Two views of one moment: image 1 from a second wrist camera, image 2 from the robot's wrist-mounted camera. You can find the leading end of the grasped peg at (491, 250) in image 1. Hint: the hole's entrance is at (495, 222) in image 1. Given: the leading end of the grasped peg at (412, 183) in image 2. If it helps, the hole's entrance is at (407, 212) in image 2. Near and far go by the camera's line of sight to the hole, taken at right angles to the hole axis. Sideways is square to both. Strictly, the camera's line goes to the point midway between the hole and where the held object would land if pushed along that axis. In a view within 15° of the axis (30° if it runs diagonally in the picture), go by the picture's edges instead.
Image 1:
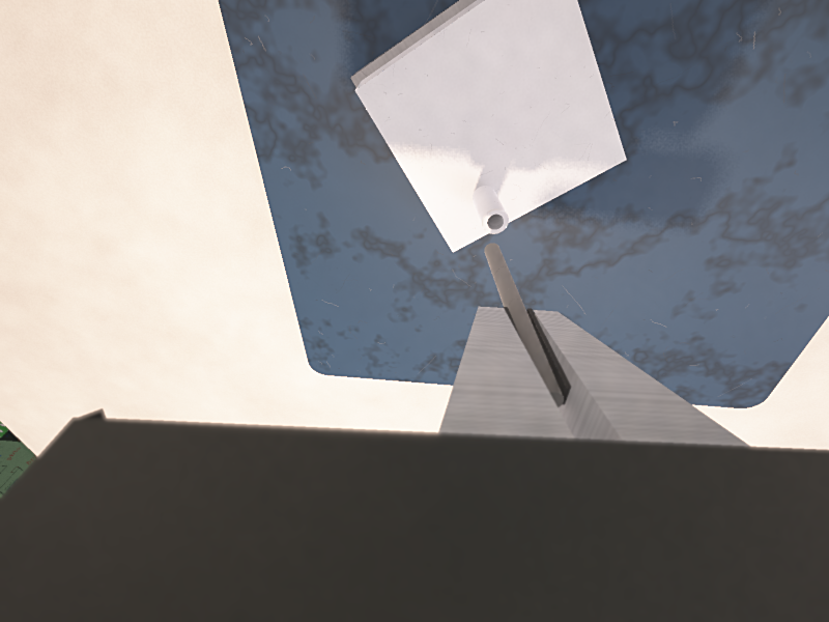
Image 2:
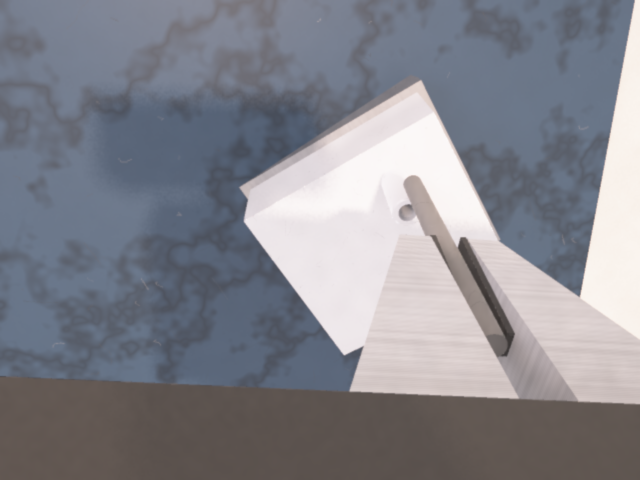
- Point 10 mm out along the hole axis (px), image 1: (501, 235)
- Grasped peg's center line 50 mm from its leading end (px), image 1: (532, 353)
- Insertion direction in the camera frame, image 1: [-0.02, -0.56, 0.83]
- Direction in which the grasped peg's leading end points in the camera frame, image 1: [-0.02, -0.56, 0.83]
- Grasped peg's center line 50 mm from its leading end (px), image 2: (466, 294)
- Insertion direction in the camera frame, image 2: [-0.03, -0.47, 0.88]
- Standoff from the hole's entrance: 1.1 mm
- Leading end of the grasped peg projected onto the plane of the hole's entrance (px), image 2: (411, 182)
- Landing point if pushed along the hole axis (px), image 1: (491, 248)
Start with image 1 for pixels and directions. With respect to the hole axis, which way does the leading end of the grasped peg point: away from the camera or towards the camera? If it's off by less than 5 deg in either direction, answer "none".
none
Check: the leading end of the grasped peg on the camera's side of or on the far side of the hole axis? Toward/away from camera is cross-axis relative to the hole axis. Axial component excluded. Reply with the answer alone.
Far side
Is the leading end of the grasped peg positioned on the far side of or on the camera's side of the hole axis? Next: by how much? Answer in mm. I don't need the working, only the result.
Far side, 7.6 mm
